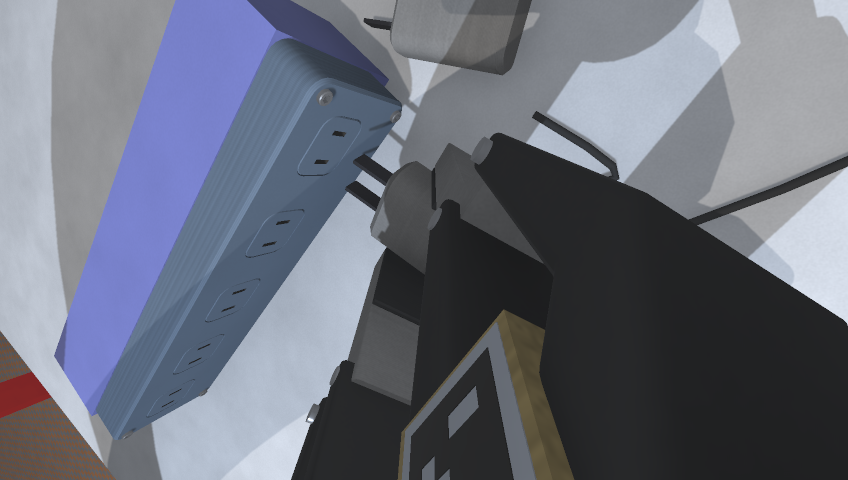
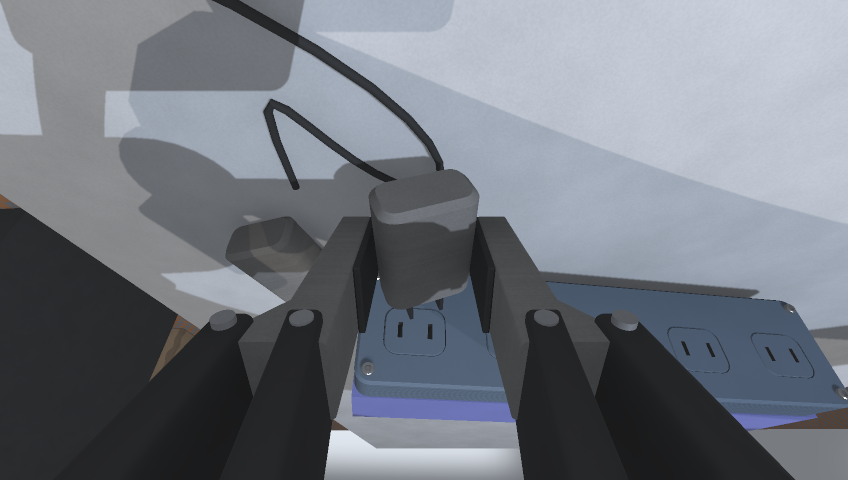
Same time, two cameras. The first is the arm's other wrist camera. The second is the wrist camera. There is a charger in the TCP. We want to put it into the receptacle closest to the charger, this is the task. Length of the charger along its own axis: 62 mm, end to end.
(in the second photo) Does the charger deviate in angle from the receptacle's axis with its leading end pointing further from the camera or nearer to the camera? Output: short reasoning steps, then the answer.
Leading end at [423, 308]
50 mm back along its center line: [423, 219]
If it were straight, that would be at [447, 238]
The difference has a component of 12.7 px further from the camera
At about 2.52 px/mm, that's 12.7 / 2.52 = 5.0 mm
Its back end leans asin(5.0 / 50) = 6° that way, so its leading end points nearer to the camera
=> nearer

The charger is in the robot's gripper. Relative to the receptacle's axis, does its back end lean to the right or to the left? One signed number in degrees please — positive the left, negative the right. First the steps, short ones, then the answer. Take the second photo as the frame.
Leading end at [423, 308]
50 mm back along its center line: [423, 219]
If it were straight, that would be at [447, 238]
The difference has a component of 28.5 px to the left
At about 3.23 px/mm, that's 28.5 / 3.23 = 8.8 mm
Its back end leans asin(8.8 / 50) = 10° that way, so its leading end points to the right
=> 10

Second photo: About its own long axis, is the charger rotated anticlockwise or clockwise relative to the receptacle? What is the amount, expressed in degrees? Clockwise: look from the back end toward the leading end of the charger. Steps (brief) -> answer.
Across its leading end, its midline runs from [407, 313] to [440, 304]
Matched to the receptacle, that would run from [406, 308] to [441, 308]
So it's rolled about 20° anticlockwise
=> anticlockwise, 20 deg

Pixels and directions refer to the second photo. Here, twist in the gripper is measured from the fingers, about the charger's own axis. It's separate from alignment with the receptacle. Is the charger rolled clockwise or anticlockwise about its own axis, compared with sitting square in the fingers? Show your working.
Across its leading end, its midline runs from [407, 313] to [440, 304]
Square in the fingers, that would run from [406, 308] to [441, 308]
So it's rolled about 20° anticlockwise
=> anticlockwise

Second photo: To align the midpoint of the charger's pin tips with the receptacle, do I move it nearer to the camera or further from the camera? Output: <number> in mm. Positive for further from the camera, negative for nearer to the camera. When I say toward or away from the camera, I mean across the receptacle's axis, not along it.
-6.0

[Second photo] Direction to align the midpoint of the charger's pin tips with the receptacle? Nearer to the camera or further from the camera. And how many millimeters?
nearer, 6.0 mm

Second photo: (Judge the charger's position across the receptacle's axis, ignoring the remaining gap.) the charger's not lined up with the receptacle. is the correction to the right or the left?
to the left

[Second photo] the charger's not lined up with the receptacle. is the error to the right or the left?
to the right
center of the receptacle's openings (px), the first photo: [330, 148]
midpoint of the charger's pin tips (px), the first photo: [353, 171]
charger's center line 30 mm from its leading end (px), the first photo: [419, 218]
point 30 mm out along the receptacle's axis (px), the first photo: [385, 206]
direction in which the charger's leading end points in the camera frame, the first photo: [-0.81, -0.58, 0.12]
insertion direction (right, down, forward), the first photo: [-0.67, -0.71, 0.19]
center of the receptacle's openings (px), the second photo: [415, 330]
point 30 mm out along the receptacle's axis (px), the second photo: [425, 298]
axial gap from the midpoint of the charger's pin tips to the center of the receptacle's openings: 9.8 mm
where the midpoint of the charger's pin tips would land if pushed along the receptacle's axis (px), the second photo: [420, 318]
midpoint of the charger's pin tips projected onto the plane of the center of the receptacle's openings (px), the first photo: [337, 153]

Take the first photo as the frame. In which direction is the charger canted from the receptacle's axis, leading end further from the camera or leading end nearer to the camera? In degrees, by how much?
nearer, 4 deg
